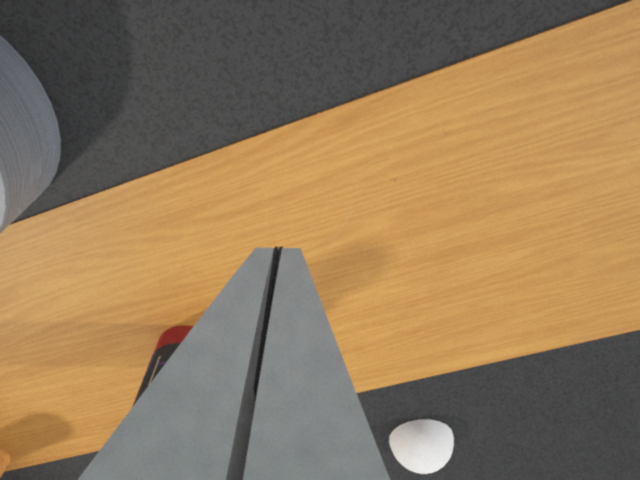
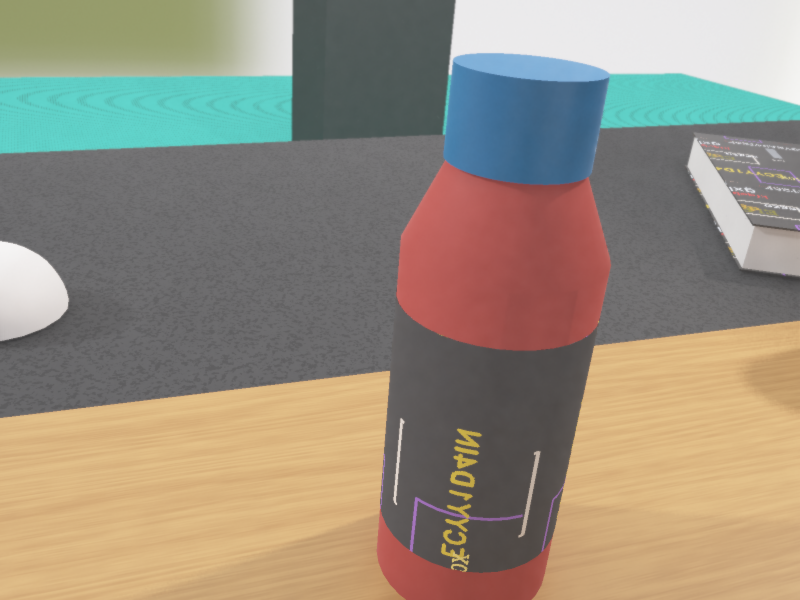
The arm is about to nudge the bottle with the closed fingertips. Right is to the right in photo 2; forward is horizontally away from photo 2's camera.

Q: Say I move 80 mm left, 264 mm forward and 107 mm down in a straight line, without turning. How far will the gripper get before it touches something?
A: About 281 mm
